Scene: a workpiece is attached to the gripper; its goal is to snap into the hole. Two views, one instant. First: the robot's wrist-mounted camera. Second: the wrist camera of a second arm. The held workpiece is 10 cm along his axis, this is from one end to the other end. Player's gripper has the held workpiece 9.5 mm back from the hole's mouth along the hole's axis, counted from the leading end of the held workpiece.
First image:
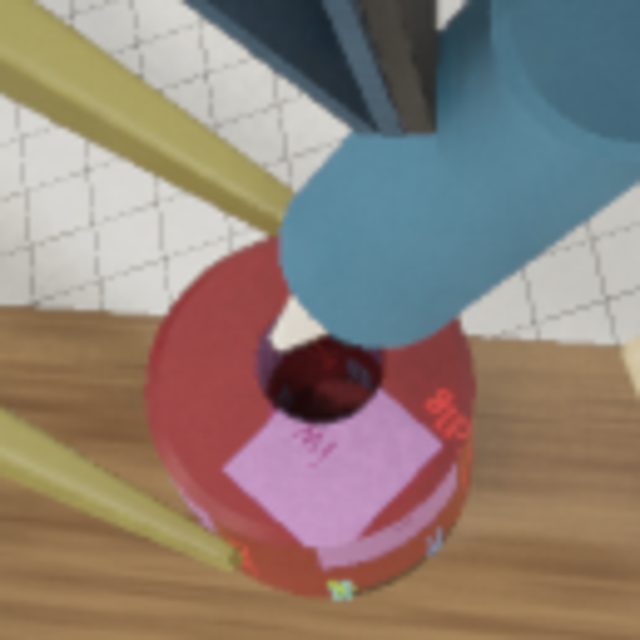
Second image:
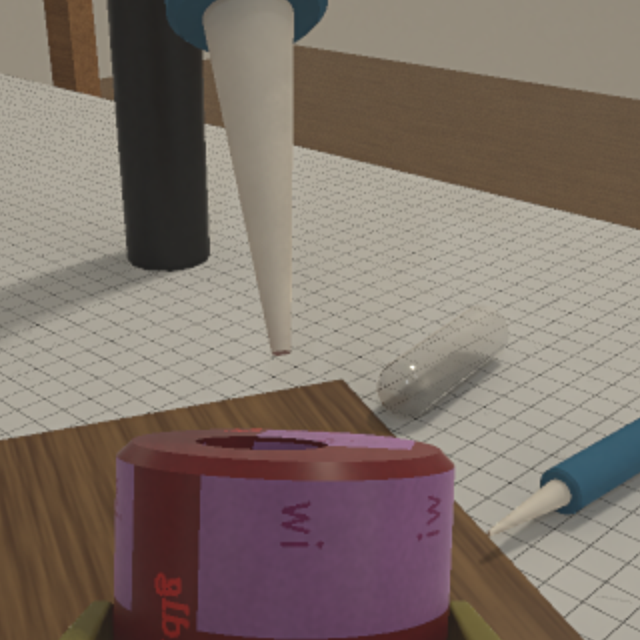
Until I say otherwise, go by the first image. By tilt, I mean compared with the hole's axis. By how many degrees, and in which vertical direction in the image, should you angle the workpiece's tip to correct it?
2° down
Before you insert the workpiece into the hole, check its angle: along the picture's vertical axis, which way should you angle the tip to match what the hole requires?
Down
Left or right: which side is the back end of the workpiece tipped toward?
Right
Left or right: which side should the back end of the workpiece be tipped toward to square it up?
Left
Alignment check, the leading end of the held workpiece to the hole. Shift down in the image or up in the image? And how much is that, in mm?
0.0 mm
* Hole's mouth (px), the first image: [320, 362]
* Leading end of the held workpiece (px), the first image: [281, 339]
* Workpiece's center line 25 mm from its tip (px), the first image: [340, 285]
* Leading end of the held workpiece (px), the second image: [281, 353]
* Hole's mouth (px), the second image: [261, 442]
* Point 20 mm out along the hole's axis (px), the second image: [267, 250]
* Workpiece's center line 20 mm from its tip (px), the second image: [263, 168]
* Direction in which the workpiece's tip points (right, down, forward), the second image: [0.10, 0.98, -0.19]
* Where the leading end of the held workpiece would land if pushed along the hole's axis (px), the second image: [278, 446]
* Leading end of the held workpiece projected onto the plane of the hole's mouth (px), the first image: [287, 361]
